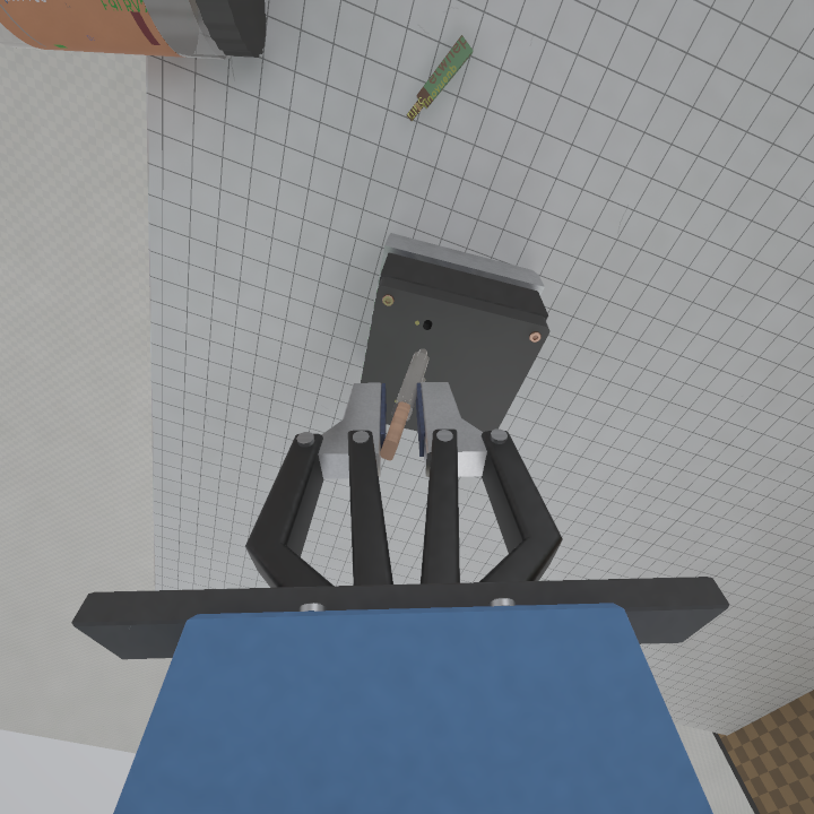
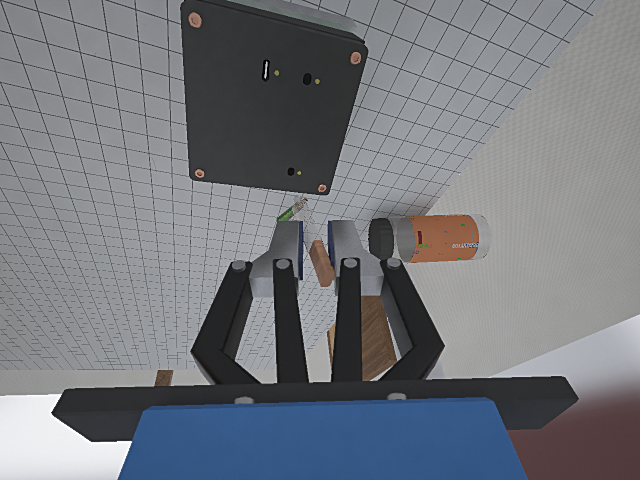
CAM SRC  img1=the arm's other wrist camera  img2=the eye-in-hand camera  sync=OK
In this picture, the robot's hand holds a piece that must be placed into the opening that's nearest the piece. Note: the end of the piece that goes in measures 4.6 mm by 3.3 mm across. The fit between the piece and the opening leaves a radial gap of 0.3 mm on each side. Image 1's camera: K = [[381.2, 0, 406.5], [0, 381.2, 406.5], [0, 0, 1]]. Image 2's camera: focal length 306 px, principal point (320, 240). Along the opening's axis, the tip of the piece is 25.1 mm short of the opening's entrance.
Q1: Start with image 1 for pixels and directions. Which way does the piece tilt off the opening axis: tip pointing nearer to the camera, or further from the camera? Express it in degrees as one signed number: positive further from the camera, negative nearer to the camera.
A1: 0
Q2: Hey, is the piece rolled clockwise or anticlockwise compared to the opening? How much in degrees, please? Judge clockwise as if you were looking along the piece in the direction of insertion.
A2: Unclear from this view: somewhere between 17° clockwise and 12° anticlockwise. I'd look again from closer, or from another side.
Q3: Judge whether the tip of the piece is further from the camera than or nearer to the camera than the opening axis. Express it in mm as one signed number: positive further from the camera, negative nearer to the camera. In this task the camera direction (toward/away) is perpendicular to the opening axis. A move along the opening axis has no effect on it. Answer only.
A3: -1
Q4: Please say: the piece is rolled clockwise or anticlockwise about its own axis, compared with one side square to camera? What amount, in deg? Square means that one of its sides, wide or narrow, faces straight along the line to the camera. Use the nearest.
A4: Can't tell exactly from this view: probably between 23° clockwise and 6° anticlockwise. A closer look or another angle would help.
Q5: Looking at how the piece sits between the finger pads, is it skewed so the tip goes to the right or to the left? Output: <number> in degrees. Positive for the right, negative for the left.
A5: 14
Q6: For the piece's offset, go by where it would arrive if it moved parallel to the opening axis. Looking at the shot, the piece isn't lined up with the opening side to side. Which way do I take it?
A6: Right
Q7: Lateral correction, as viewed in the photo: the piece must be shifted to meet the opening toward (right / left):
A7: Right
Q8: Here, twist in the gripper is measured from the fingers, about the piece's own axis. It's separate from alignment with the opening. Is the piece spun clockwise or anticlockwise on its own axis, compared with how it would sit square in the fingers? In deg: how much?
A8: Unclear from this view: probably between 29° clockwise and 0°. I'd look again from closer, or from another side.
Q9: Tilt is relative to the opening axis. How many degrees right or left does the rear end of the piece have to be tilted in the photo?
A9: 7° right.
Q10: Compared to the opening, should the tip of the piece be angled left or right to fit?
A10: Left.
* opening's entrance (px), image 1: (427, 325)
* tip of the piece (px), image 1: (422, 352)
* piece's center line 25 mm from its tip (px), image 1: (409, 389)
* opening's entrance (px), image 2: (290, 171)
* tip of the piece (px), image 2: (296, 198)
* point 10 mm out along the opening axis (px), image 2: (292, 180)
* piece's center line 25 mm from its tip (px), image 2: (308, 229)
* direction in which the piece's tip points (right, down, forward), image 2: [-0.27, -0.64, 0.72]
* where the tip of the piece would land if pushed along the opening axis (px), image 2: (292, 173)
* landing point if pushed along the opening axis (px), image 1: (425, 322)
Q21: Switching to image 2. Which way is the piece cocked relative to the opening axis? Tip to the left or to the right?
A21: left
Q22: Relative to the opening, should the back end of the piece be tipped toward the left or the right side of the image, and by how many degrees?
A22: Toward the left side, 7 degrees
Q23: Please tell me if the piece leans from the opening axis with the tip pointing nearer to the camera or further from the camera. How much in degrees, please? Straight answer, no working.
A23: 1° nearer
